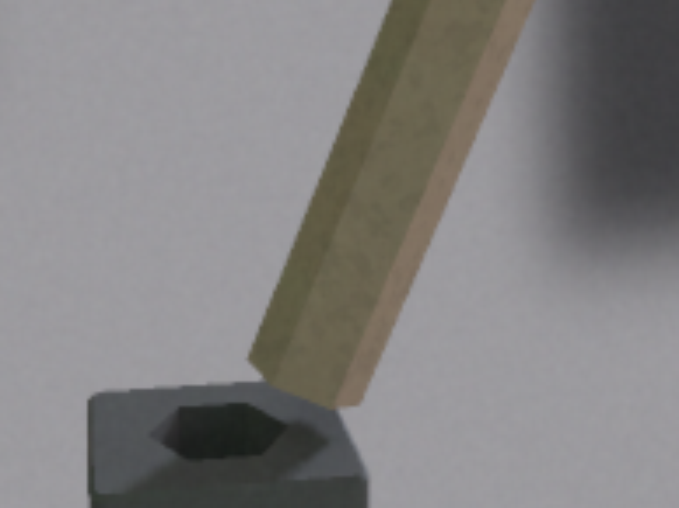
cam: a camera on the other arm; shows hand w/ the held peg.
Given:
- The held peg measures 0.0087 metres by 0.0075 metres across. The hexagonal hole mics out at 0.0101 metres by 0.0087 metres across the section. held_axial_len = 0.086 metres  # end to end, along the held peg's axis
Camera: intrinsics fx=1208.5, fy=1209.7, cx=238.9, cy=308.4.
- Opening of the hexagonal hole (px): [218, 430]
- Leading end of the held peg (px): [303, 382]
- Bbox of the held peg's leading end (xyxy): [249, 358, 356, 409]
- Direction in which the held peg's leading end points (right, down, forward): [-0.36, 0.90, 0.23]
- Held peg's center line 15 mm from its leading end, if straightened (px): [303, 174]
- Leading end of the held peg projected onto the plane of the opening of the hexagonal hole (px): [303, 422]
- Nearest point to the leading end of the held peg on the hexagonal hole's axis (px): [217, 390]
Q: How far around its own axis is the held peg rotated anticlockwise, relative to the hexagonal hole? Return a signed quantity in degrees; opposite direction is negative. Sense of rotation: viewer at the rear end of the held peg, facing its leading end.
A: -13
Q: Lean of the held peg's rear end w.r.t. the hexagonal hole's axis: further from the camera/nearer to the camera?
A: Further
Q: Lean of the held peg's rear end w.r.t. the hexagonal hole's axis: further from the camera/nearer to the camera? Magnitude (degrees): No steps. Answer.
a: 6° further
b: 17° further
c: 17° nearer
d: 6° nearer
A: a
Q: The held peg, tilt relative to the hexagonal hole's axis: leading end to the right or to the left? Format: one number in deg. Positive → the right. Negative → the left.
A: -22
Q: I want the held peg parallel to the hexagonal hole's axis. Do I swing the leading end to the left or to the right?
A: Right
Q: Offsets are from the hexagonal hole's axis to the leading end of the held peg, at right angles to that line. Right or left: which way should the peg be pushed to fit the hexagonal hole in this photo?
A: It should be pushed to the left.
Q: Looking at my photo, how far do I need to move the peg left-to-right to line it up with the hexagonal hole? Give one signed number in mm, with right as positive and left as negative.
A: -6.0 mm
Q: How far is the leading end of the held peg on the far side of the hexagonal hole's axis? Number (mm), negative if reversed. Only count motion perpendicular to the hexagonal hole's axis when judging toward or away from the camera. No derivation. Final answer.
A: 1.1
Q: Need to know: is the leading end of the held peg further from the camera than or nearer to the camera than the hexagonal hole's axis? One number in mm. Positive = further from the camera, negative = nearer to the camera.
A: 1.1
